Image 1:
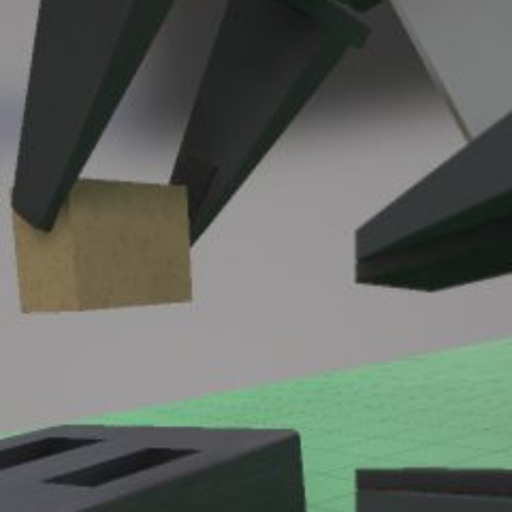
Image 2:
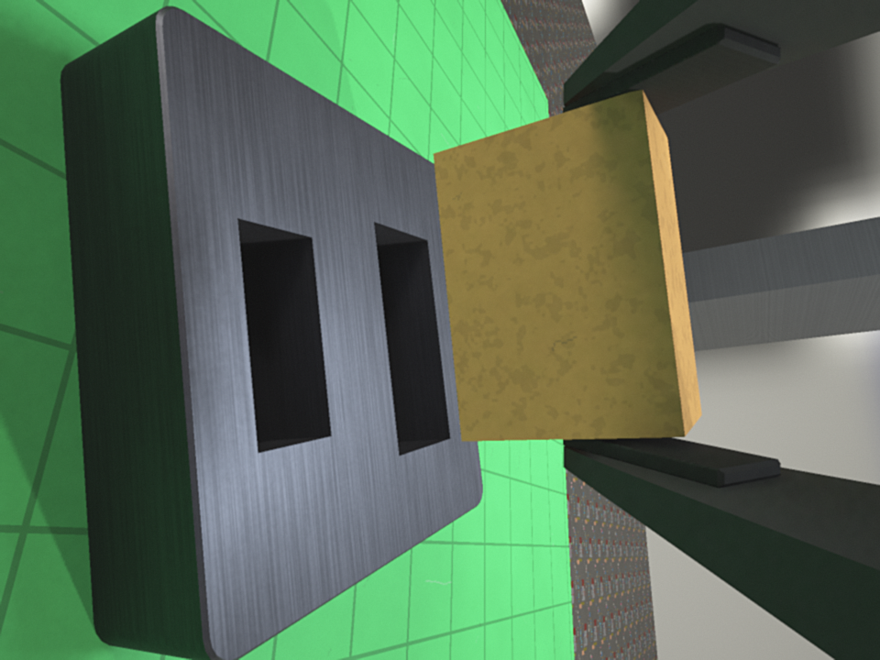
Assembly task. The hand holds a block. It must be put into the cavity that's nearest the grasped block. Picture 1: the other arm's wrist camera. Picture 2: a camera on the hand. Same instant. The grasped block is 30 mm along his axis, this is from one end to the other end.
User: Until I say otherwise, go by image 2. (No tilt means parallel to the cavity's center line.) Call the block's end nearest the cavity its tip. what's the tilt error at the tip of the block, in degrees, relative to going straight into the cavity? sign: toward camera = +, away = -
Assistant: -3°
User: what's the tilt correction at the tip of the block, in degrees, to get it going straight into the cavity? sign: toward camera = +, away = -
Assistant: +3°
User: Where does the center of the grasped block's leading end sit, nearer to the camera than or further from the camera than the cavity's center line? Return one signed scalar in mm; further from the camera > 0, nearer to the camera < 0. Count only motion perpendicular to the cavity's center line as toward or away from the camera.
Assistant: -2.3
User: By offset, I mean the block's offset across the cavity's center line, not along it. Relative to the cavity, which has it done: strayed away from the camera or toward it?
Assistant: toward
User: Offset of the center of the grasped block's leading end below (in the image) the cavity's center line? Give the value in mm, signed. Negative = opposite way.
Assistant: -0.3
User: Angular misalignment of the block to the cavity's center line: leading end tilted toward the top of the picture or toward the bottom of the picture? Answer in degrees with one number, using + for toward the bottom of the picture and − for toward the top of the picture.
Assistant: -1
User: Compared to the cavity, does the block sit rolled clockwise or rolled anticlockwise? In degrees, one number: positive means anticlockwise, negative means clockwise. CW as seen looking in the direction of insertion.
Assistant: 1
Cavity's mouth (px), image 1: [124, 465]
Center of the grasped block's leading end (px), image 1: [110, 307]
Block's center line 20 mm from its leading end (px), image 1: [104, 228]
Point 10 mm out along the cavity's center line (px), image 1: [119, 429]
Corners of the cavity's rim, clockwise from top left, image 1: [37, 482], [149, 447], [204, 450], [94, 487]
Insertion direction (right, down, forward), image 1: [0.11, 0.98, 0.19]
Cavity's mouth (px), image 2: [287, 334]
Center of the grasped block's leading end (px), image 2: [477, 299]
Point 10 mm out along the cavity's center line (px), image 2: [327, 327]
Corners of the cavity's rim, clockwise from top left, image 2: [237, 218], [312, 237], [331, 436], [257, 453]
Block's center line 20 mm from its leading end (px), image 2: [599, 279]
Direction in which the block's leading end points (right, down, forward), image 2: [-0.86, 0.11, 0.49]
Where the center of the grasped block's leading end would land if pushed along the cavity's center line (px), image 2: [279, 334]
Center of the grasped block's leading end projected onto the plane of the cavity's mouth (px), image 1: [130, 465]
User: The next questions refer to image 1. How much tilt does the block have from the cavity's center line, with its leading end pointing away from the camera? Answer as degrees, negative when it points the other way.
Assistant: 1
